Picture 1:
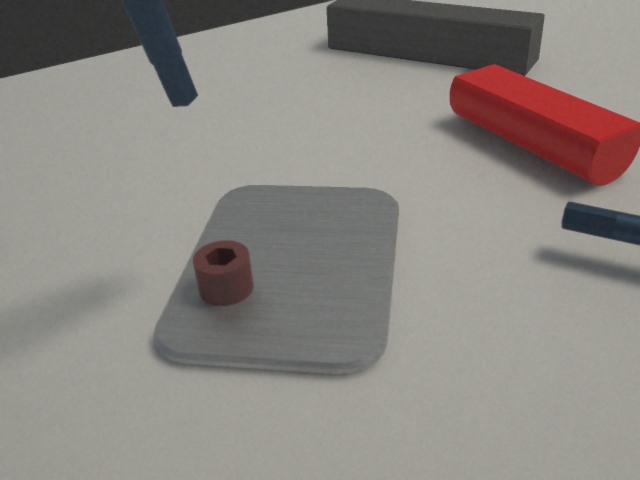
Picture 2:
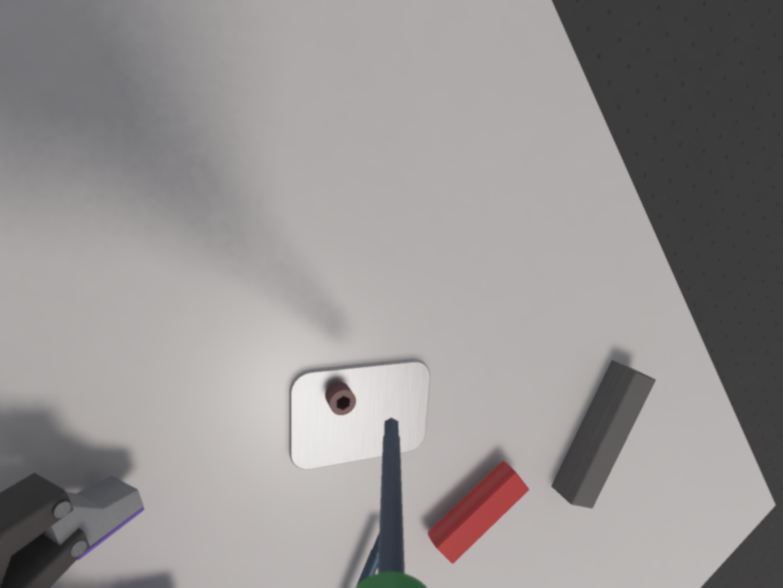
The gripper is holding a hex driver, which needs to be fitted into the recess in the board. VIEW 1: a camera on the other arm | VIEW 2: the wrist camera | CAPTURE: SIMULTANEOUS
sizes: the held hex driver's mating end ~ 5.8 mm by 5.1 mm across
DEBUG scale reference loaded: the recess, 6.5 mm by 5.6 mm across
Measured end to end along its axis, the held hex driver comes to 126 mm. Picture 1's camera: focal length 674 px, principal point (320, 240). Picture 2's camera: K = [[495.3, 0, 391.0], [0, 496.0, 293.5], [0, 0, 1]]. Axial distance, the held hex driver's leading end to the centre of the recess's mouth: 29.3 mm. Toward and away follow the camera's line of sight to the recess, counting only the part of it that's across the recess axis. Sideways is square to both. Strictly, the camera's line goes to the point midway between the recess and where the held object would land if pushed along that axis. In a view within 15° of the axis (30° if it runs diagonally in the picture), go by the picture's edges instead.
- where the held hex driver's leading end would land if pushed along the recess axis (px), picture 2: (364, 388)
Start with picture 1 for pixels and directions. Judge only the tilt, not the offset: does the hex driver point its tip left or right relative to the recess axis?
right
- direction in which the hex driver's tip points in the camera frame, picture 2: [0.00, -0.21, 0.98]
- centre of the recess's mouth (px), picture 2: (343, 403)
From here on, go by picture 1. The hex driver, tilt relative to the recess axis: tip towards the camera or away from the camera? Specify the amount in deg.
19 degrees away
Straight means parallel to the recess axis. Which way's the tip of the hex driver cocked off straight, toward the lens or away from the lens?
Away
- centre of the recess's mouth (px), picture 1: (221, 256)
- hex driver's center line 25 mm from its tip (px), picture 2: (391, 464)
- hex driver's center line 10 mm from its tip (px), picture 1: (165, 55)
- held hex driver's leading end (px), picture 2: (391, 424)
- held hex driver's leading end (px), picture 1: (183, 97)
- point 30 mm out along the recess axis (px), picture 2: (367, 442)
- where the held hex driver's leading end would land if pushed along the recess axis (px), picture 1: (207, 230)
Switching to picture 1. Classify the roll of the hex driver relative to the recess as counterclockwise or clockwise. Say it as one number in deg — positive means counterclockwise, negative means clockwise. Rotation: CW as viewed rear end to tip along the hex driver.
3
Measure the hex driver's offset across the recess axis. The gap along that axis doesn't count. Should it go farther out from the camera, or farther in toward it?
Farther in toward the camera, 9.9 mm.
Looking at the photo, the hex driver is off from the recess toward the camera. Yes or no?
No
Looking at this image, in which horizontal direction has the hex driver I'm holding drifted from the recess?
To the left.
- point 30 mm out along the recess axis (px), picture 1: (196, 114)
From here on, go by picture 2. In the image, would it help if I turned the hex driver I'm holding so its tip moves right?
No
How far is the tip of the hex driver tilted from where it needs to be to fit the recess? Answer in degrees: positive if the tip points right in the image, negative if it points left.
+17°
